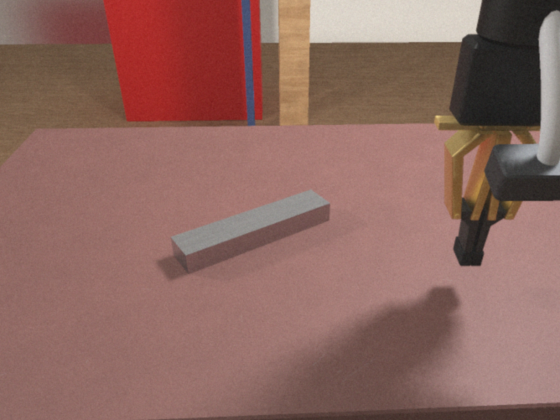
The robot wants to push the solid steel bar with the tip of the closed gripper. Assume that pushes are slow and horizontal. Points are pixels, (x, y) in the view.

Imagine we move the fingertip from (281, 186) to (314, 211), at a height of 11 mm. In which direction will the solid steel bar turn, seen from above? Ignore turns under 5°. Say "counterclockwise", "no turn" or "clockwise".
clockwise

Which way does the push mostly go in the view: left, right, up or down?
right
